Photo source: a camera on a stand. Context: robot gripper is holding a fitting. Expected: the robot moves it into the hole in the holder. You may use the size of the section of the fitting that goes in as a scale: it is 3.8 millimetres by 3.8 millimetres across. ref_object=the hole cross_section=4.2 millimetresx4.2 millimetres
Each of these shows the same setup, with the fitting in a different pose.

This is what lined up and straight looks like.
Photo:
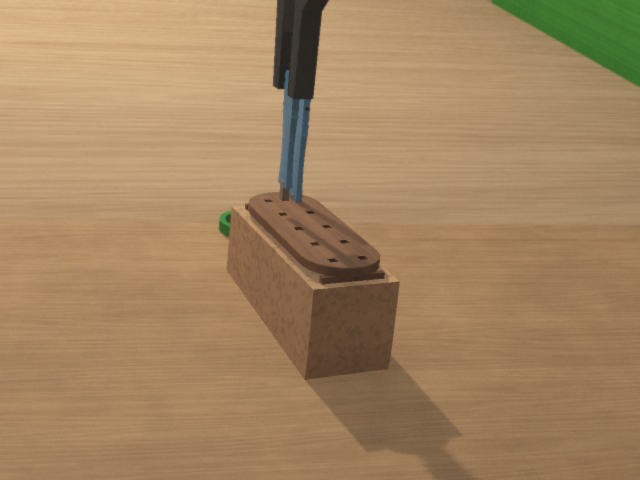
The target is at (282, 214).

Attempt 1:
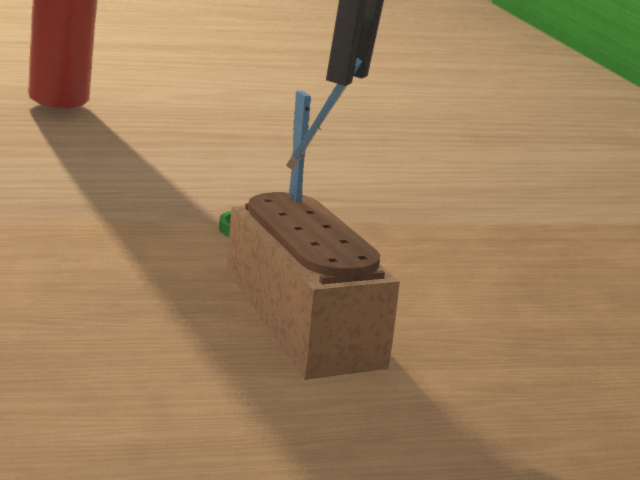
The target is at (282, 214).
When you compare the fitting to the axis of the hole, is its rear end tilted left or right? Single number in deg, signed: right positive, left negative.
25.4
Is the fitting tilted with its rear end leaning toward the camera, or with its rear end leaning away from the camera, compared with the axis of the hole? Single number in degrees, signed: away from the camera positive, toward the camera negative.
-10.2
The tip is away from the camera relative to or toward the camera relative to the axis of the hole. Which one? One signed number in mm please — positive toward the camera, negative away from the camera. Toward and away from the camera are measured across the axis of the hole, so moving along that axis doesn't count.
-3.8
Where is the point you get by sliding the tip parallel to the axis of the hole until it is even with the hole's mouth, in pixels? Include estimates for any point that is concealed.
(286, 212)
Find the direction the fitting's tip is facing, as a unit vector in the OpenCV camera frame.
[-0.50, 0.74, 0.45]

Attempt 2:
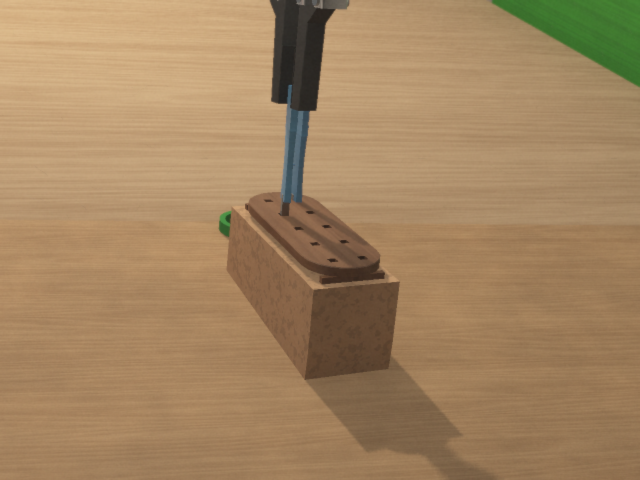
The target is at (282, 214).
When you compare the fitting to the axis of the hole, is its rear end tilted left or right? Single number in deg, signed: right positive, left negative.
0.1
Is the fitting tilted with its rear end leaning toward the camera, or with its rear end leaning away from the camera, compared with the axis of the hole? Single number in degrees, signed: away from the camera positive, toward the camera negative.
5.3
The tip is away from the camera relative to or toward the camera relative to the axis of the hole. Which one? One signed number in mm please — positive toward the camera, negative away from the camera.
2.0
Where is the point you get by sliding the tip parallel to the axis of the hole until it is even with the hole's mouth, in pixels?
(284, 215)
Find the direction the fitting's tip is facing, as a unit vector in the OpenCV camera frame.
[-0.09, 0.96, 0.27]

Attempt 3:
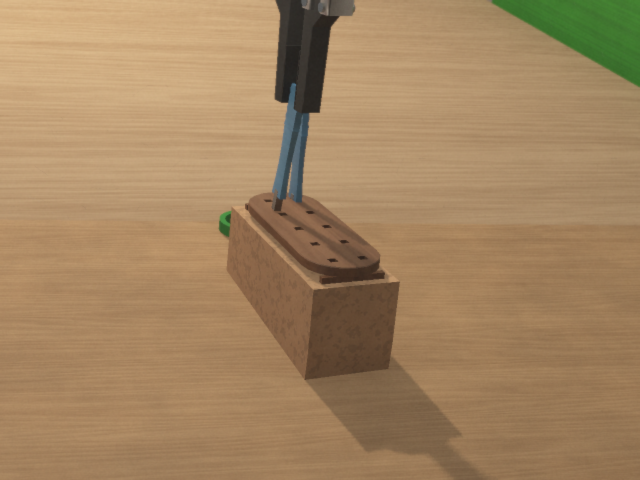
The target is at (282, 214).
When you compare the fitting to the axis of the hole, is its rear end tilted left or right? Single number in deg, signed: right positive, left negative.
6.2
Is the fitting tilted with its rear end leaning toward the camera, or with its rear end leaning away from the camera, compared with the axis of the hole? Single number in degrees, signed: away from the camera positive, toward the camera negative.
-0.8
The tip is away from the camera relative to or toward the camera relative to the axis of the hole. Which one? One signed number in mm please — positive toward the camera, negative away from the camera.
-5.2
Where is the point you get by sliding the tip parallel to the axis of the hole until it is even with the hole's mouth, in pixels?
(276, 210)
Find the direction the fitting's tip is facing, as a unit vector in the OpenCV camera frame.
[-0.19, 0.91, 0.36]

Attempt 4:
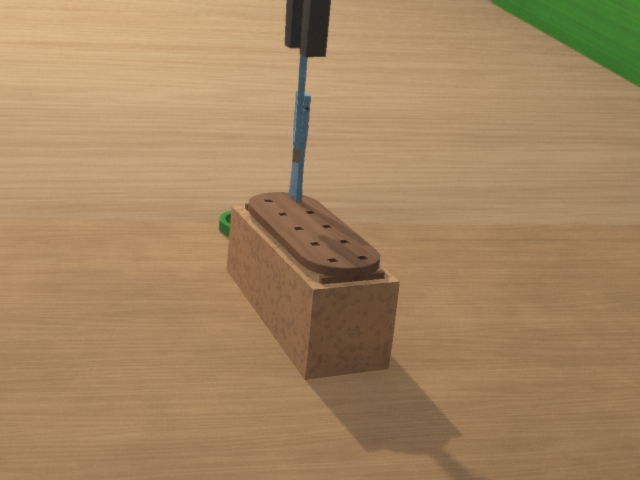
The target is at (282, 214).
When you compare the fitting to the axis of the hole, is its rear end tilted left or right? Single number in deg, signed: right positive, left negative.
-0.3
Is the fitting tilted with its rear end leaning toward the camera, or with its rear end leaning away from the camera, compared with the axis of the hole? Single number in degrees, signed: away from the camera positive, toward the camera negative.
-0.4
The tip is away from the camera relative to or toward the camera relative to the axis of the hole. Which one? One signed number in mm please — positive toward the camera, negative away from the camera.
1.0
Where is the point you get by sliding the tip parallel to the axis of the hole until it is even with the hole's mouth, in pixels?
(291, 215)
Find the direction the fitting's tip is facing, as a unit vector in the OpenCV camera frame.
[-0.08, 0.93, 0.37]

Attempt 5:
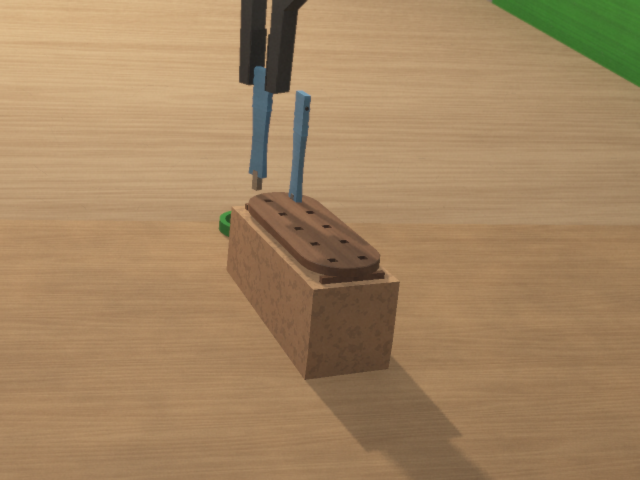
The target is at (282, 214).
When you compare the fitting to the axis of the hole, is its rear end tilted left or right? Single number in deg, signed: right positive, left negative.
0.0
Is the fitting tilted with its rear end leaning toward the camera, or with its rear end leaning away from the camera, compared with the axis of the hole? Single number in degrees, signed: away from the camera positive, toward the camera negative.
0.0
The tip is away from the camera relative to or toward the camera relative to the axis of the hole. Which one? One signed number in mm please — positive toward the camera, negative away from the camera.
-31.1
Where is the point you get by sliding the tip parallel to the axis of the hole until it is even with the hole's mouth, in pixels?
(256, 192)
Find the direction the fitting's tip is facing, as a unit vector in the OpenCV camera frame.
[-0.08, 0.93, 0.36]
